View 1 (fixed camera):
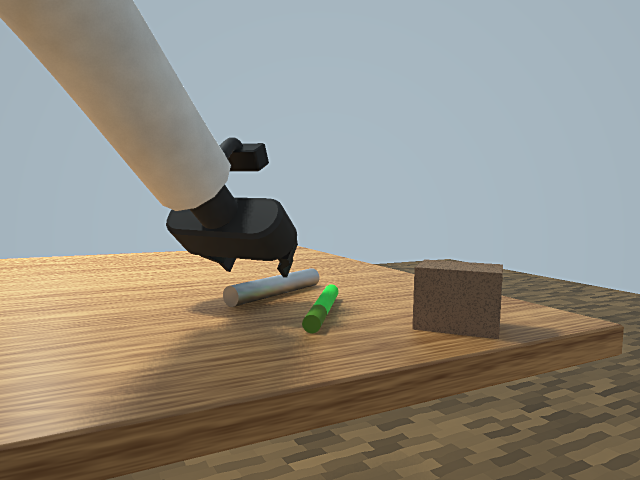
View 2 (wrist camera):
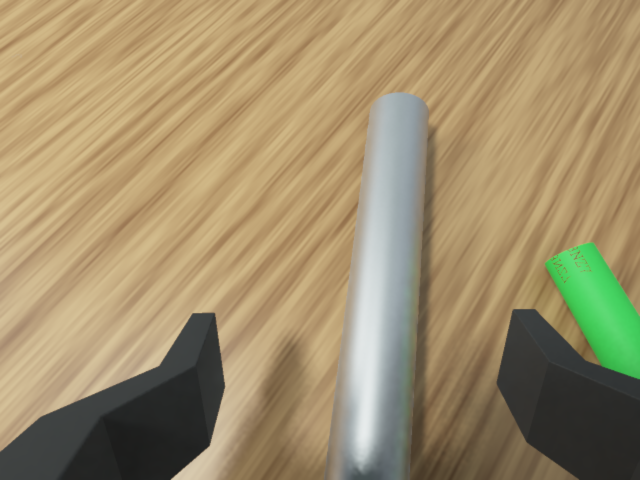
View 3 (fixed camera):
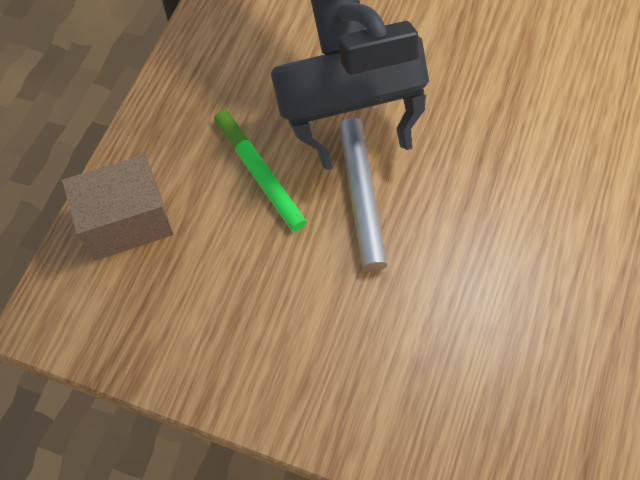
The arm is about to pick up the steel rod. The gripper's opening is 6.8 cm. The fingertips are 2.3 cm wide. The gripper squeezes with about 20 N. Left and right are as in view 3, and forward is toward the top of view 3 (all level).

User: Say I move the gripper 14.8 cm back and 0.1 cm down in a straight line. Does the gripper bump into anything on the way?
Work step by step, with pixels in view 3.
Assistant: Path of the gripper's tip: [367, 157] to [372, 316]
Height above the table: 3.6 cm to 3.5 cm
Nothing is in the way.
Answer: No
